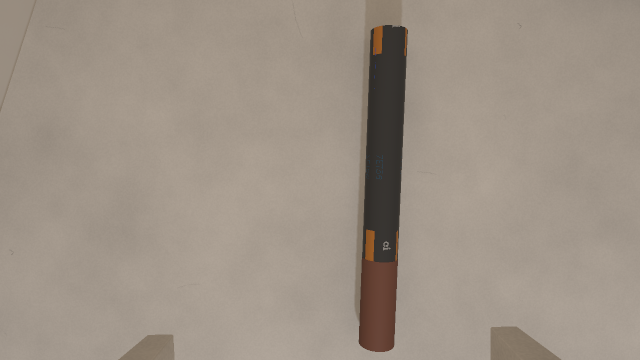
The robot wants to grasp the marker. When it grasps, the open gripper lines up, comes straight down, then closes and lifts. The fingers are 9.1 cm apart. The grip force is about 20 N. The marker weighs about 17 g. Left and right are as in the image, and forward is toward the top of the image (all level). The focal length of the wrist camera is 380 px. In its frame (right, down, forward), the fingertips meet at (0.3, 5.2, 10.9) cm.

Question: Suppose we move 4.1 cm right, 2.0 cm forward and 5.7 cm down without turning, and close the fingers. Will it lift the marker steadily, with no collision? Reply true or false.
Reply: false

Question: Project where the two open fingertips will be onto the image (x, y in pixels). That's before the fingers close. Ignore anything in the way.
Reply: (318, 247) and (528, 241)
